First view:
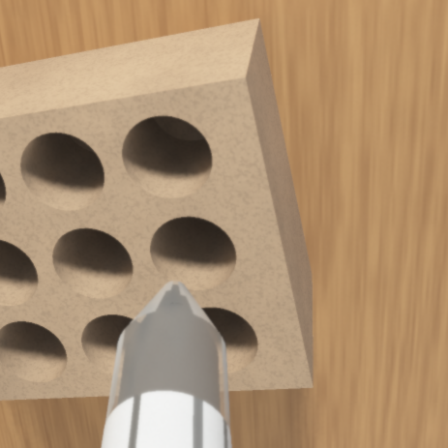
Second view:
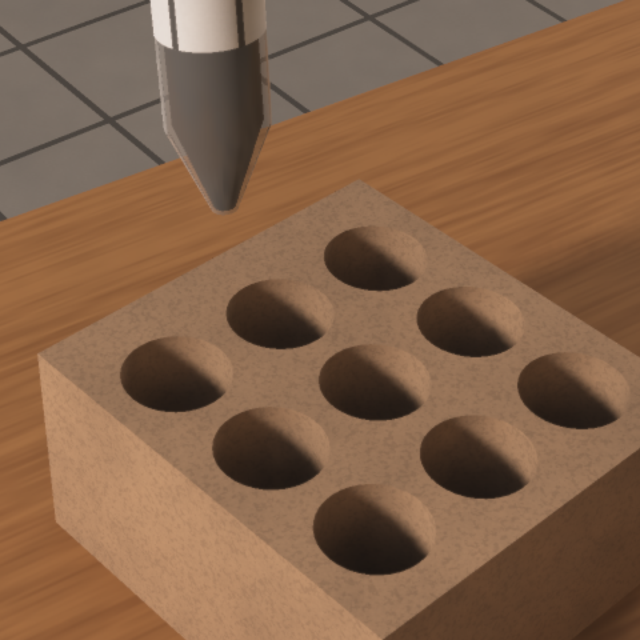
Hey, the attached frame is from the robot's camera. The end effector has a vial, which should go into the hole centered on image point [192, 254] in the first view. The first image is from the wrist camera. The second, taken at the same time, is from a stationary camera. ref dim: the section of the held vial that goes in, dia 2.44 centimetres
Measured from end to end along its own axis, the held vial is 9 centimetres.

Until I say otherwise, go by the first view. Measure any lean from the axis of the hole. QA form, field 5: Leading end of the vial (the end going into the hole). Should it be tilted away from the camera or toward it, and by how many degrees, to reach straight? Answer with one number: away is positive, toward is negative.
-2°
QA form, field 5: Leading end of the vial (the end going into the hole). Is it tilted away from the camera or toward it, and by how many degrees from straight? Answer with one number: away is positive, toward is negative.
2°
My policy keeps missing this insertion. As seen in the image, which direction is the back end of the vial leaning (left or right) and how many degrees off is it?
Right, 8 degrees
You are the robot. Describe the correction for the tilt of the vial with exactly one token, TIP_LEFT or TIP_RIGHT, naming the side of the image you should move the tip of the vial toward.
TIP_RIGHT
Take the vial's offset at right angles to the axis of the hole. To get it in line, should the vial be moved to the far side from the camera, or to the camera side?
To the far side from the camera, 14.6 mm.
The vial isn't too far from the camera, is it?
No, it isn't.
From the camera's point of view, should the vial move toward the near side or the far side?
Toward the far side.
